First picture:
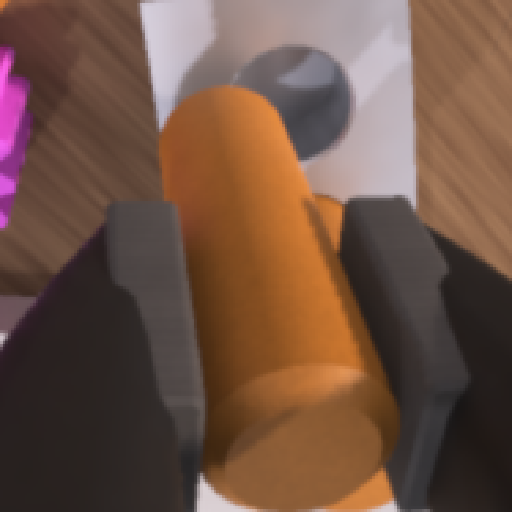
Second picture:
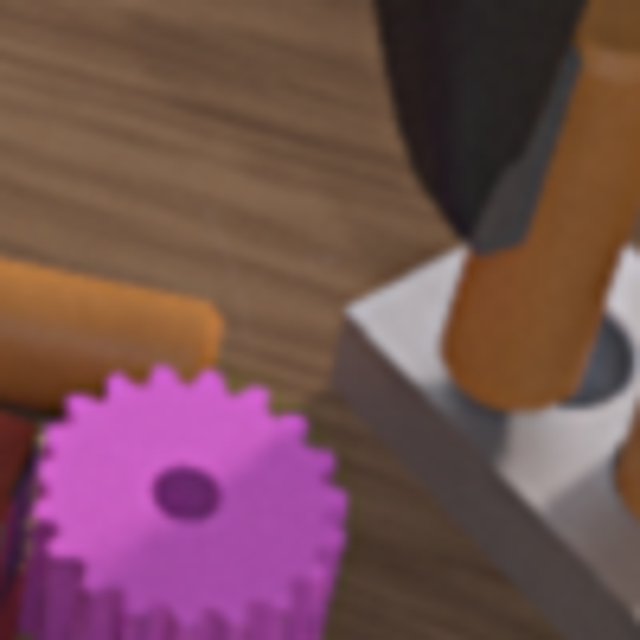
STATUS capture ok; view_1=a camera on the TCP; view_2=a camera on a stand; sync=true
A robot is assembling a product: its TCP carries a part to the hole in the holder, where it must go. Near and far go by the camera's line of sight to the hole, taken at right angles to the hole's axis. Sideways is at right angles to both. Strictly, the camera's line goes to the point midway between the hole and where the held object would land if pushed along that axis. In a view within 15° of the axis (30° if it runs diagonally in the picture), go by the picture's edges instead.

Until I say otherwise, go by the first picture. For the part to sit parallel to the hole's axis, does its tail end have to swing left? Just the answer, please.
yes
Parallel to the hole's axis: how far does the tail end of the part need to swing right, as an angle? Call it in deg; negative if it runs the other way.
-2
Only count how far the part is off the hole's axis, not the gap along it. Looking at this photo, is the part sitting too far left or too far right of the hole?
It's sitting too far left.
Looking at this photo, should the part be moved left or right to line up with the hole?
It should be moved right.
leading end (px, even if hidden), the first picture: (220, 138)
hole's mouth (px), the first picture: (290, 108)
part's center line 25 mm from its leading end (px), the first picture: (247, 239)
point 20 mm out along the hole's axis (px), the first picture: (315, 179)
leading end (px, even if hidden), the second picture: (506, 367)
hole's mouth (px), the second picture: (561, 348)
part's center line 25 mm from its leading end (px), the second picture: (553, 222)
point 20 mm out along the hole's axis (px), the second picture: (593, 236)
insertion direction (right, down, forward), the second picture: [0.00, 0.70, 0.72]
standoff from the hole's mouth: 4.0 mm
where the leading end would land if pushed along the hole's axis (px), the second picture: (501, 388)
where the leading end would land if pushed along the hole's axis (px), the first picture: (218, 125)
